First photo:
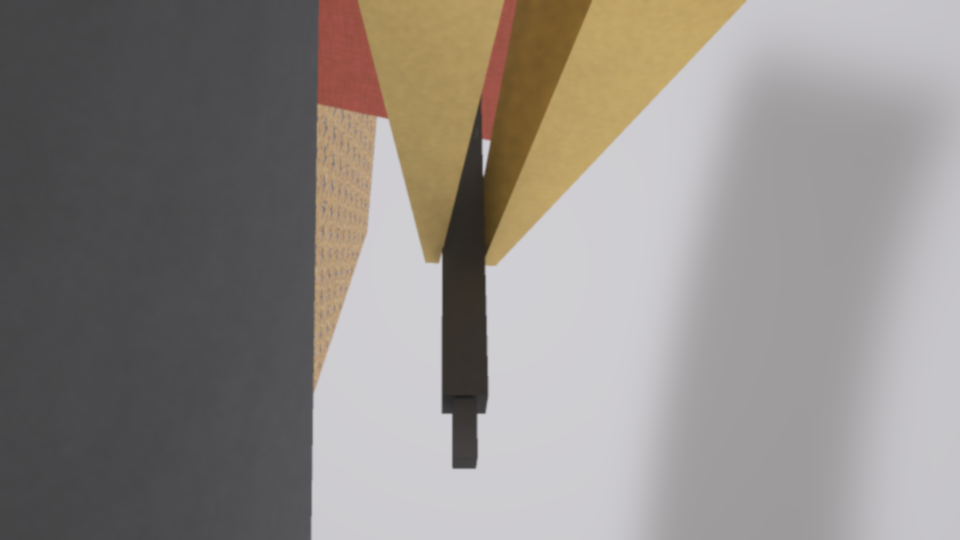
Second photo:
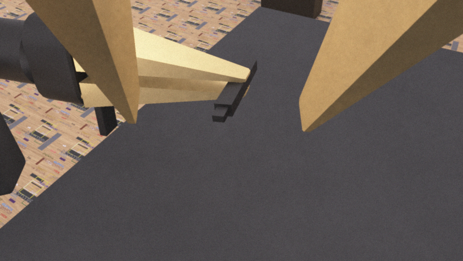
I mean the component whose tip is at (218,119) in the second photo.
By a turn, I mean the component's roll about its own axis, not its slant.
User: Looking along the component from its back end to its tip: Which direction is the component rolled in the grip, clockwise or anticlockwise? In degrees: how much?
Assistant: 5 degrees clockwise

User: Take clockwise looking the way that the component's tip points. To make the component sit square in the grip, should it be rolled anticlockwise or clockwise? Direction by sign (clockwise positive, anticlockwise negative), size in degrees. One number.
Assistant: -5
